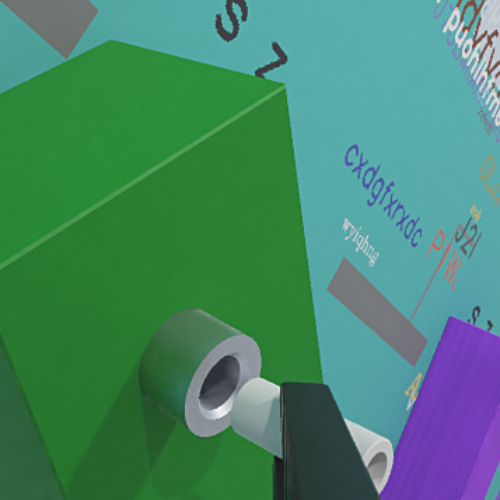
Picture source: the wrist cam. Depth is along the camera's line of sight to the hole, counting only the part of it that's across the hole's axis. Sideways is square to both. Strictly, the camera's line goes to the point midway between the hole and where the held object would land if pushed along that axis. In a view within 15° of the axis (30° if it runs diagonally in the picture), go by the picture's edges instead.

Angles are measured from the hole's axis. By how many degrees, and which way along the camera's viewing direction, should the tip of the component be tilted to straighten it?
4° toward the camera
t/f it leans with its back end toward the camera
true
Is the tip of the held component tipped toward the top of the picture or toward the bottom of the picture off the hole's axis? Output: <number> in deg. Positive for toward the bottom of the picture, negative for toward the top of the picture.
4
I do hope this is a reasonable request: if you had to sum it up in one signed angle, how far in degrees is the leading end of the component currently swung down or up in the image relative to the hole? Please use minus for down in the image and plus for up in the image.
-4°
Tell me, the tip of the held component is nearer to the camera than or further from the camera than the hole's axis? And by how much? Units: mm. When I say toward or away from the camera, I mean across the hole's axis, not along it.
nearer, 4.2 mm
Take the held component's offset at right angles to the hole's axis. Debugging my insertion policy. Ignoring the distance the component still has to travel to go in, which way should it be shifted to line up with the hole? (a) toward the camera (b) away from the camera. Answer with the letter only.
b
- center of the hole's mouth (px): (224, 386)
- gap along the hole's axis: 9.2 mm
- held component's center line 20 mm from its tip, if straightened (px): (350, 469)
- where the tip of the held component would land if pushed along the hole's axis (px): (211, 381)
